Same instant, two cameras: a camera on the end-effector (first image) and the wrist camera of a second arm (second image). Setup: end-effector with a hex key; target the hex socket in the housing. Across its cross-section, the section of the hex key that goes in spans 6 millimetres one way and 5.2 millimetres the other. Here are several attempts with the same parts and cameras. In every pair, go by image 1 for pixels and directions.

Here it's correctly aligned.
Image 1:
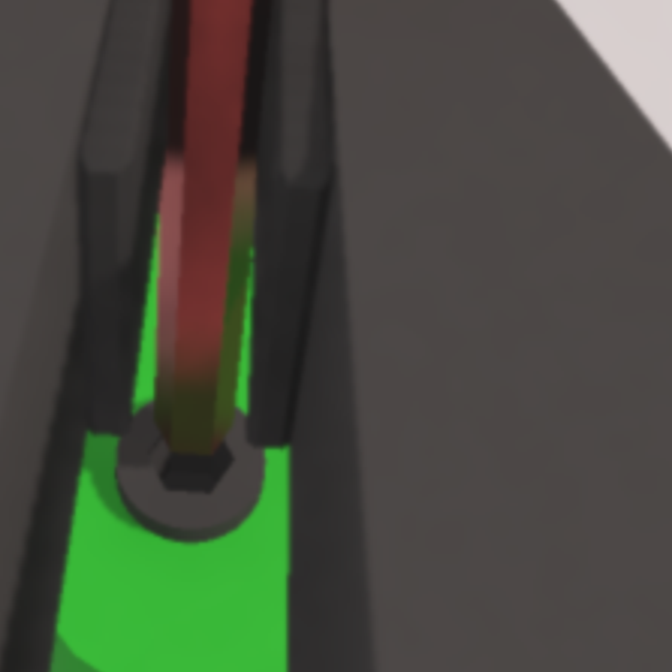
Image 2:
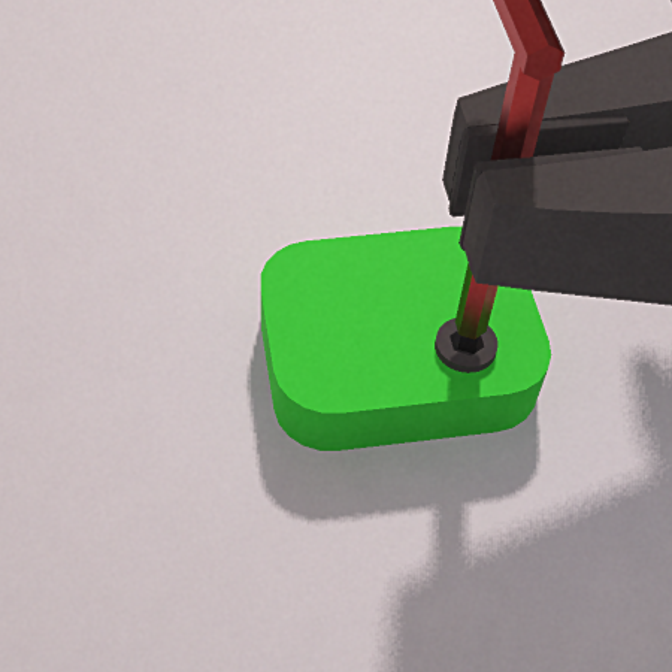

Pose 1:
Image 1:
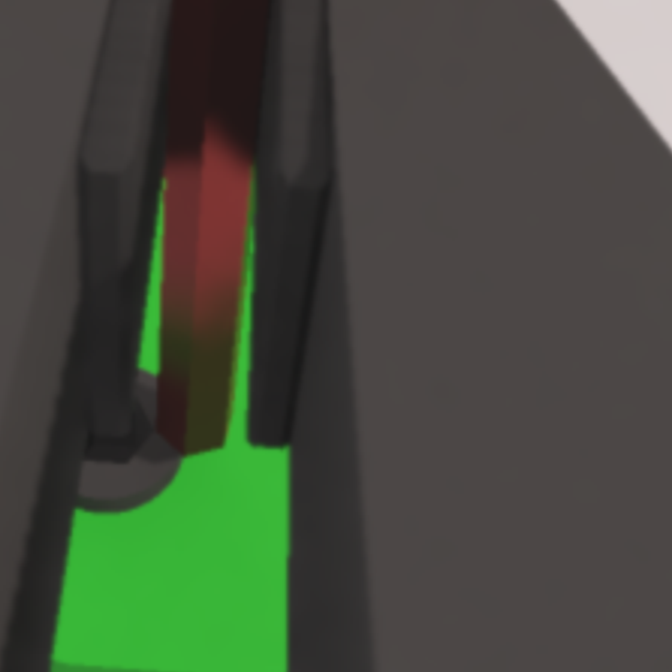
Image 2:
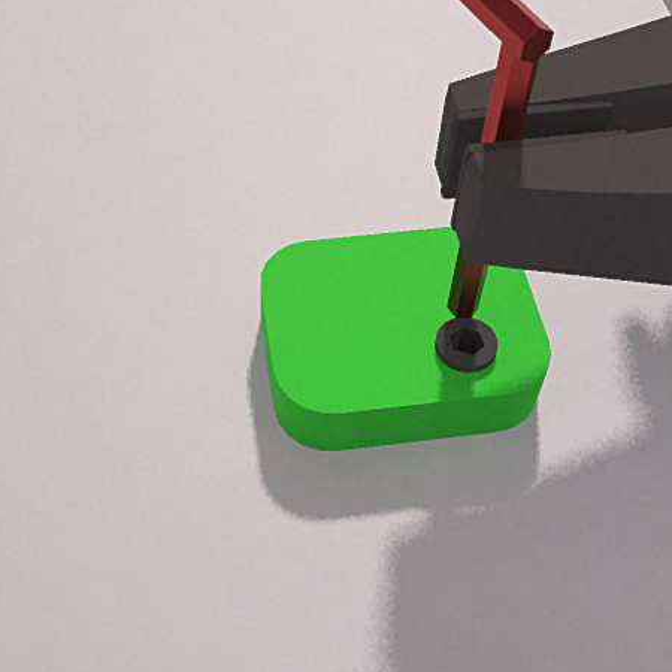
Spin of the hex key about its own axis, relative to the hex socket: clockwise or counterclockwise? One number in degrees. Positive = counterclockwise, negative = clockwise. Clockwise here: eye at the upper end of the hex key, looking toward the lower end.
+20

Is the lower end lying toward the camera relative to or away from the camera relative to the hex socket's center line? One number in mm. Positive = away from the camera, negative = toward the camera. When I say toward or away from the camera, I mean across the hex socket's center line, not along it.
-1

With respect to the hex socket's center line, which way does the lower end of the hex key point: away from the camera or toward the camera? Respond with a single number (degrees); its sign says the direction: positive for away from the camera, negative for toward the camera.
0
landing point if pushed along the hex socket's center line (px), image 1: (193, 438)

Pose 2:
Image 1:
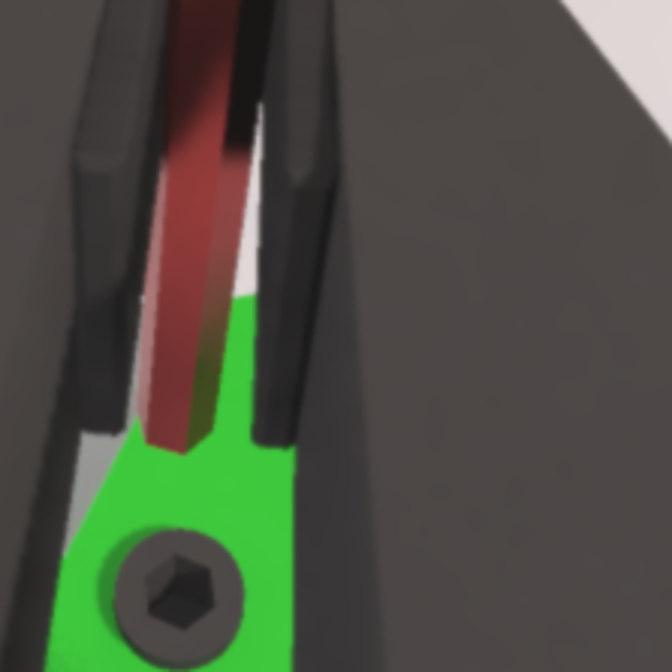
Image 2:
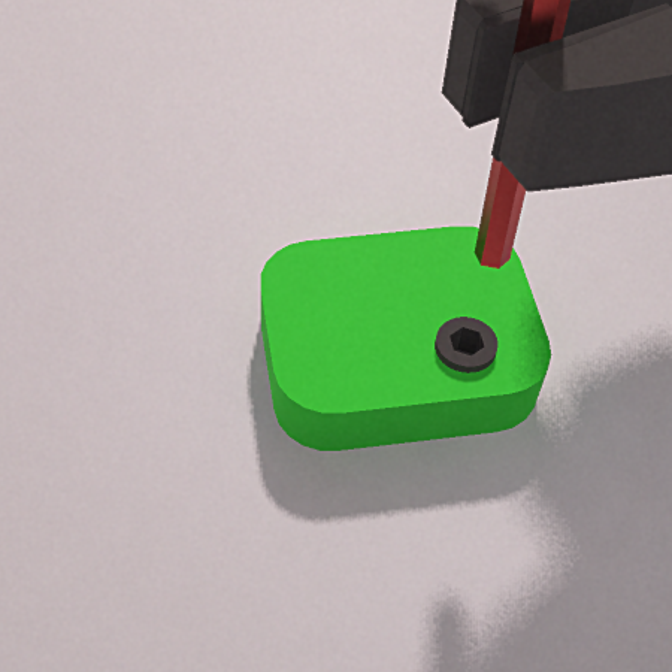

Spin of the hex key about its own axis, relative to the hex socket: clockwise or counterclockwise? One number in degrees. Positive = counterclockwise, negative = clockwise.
+7

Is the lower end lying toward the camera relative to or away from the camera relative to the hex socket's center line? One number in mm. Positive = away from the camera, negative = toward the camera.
0

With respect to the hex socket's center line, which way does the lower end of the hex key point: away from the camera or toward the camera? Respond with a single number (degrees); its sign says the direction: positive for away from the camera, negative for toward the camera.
0
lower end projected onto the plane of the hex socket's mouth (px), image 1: (166, 588)

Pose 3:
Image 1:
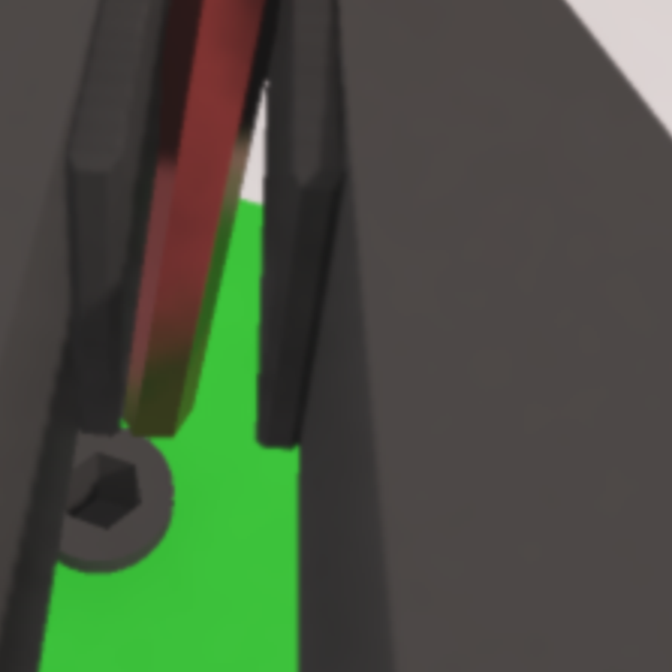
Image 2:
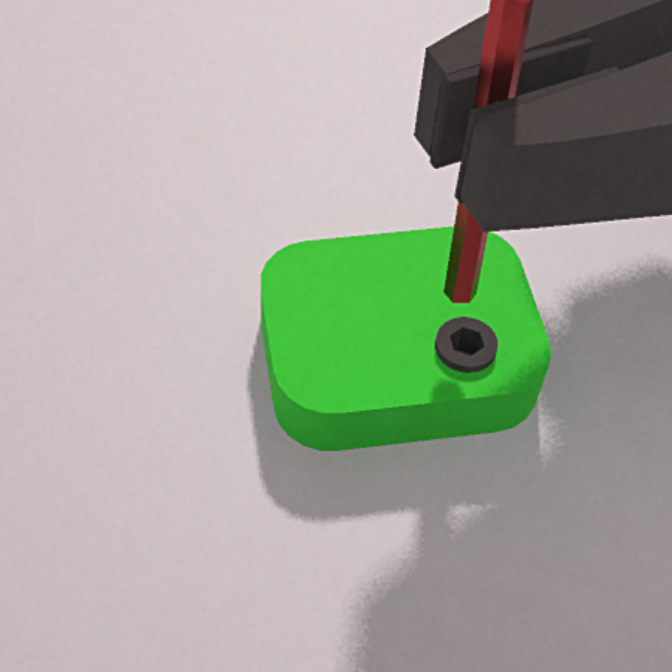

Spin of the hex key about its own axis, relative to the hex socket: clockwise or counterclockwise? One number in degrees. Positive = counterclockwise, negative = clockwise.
+20

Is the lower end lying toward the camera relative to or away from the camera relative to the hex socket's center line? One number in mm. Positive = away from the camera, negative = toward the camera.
+1

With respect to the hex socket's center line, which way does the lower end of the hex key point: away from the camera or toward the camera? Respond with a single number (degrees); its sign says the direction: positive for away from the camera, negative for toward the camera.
+2
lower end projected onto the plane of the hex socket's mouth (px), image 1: (151, 481)
